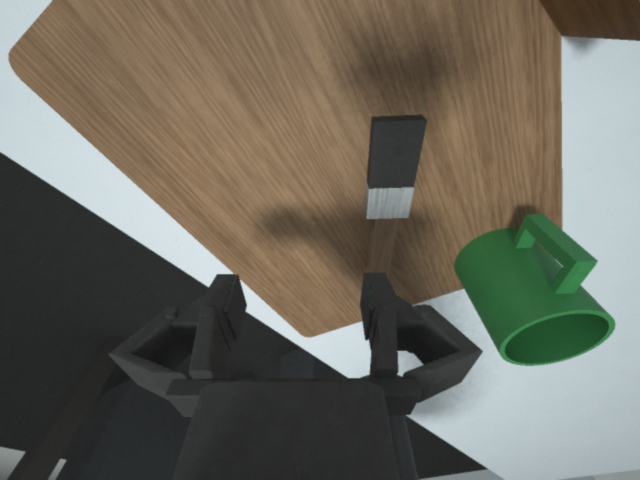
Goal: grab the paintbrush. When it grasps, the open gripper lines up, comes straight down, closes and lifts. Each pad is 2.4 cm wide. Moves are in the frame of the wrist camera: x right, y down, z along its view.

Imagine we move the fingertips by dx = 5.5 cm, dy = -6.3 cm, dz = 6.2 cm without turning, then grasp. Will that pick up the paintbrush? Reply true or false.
true

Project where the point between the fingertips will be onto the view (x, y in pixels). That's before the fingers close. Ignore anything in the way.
(382, 189)

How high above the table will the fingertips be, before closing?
0.7 cm
